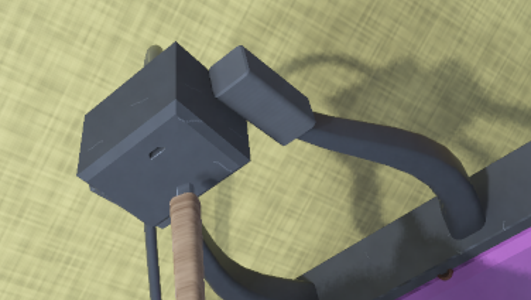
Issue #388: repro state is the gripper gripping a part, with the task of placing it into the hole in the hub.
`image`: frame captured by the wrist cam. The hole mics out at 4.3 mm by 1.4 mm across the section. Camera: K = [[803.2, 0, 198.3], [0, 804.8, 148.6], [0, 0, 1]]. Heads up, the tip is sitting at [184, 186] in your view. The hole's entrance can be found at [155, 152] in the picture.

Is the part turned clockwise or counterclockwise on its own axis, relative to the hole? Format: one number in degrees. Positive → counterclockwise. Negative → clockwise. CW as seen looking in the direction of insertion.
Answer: -21
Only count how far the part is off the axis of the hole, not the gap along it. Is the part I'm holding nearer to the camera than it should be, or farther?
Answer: It's farther than it should be.
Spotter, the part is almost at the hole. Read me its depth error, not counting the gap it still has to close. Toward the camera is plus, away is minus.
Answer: -3.7 mm
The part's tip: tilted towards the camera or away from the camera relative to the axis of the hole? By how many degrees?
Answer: 7° away
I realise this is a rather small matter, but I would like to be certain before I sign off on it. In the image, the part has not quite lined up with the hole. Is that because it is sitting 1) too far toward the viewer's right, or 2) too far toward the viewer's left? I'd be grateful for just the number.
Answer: 1
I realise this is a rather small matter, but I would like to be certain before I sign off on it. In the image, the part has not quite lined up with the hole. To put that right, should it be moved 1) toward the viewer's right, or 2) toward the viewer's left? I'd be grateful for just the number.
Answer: 2
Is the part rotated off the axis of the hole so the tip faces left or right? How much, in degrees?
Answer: 1° left
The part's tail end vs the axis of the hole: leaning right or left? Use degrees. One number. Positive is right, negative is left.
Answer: +1
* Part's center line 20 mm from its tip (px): [187, 246]
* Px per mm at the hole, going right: 4.5
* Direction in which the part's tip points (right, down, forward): [-0.05, -0.56, 0.83]
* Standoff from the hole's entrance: 0.0070 m
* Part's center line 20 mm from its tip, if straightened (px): [185, 254]
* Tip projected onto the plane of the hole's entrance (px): [184, 164]
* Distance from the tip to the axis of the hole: 0.0074 m
